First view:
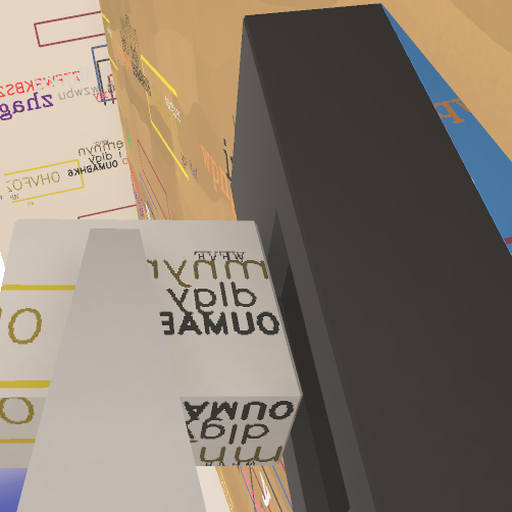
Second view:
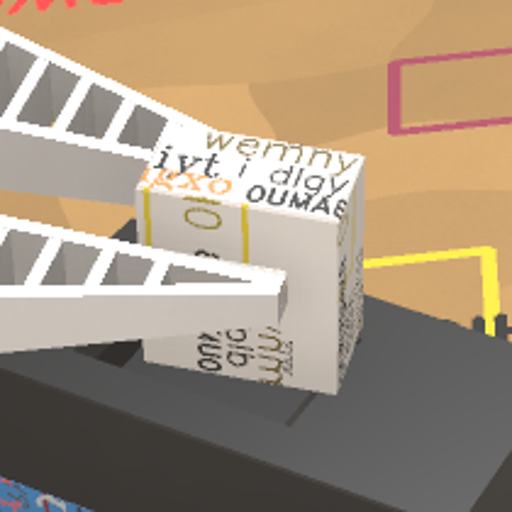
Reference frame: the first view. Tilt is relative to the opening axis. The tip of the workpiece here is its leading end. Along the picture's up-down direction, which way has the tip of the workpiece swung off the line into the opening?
Downward

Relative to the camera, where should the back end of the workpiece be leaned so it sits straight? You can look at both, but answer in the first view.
Away from the camera

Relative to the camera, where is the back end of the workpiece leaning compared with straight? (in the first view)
Toward the camera

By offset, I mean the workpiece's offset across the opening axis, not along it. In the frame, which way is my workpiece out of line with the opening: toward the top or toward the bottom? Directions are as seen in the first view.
top

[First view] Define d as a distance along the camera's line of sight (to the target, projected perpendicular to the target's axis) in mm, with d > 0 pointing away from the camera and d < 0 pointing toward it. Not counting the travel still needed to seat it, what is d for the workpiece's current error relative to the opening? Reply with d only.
2
